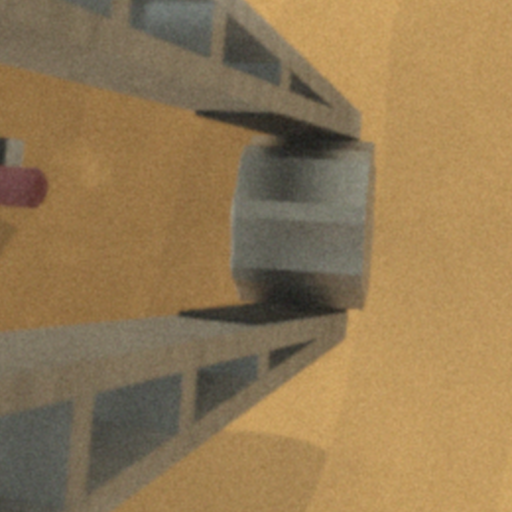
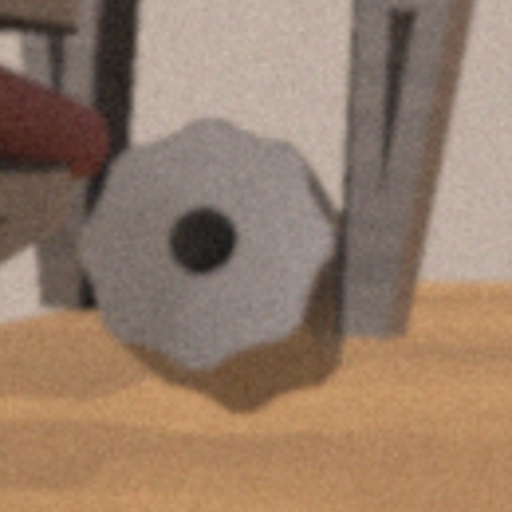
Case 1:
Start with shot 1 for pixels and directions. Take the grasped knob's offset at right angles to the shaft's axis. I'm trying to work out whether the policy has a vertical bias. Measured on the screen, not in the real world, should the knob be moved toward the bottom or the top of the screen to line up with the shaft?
Top
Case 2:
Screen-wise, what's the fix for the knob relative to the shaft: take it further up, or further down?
Take it further up on the screen.
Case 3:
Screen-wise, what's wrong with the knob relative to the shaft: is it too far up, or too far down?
It's too far down on the screen.
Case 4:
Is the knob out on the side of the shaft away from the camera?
Yes
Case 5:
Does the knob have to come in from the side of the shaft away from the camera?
Yes
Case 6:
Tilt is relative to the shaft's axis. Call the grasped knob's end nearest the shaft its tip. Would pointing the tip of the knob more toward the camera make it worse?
Yes
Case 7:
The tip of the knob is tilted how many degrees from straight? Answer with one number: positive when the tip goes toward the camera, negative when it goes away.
+11°
